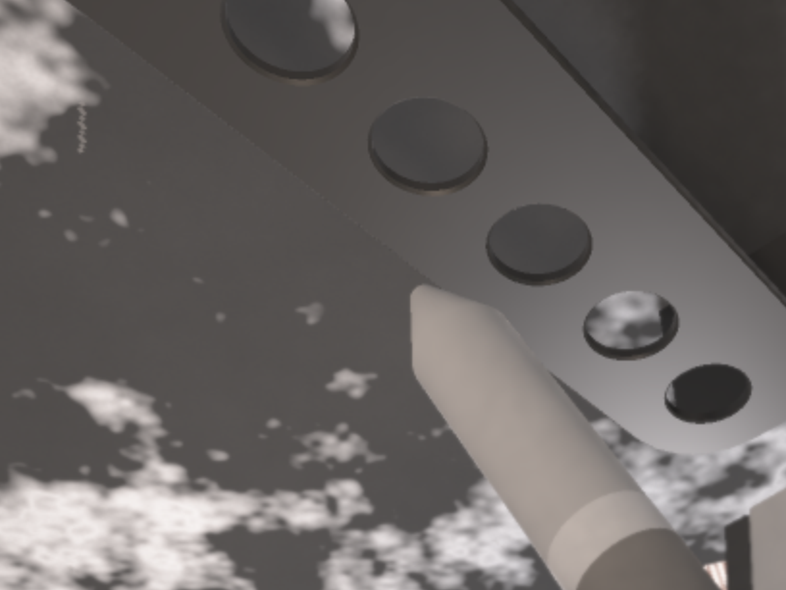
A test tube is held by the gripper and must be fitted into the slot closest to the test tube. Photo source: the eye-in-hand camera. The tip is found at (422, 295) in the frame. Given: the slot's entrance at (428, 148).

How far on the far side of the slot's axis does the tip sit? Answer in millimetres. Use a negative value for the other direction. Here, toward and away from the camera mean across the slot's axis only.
-2.5
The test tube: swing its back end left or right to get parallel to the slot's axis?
Left
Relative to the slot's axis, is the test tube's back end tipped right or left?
Right
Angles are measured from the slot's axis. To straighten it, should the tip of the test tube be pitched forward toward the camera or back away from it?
The tip should be pitched forward toward the camera.
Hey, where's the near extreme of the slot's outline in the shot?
(426, 100)
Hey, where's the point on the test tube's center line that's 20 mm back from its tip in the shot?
(503, 404)
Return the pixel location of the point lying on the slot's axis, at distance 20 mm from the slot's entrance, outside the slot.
(432, 256)
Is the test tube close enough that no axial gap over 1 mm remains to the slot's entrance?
No
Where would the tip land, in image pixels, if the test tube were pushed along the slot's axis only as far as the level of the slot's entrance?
(417, 130)
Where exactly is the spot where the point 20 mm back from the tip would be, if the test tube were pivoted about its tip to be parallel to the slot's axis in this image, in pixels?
(427, 433)
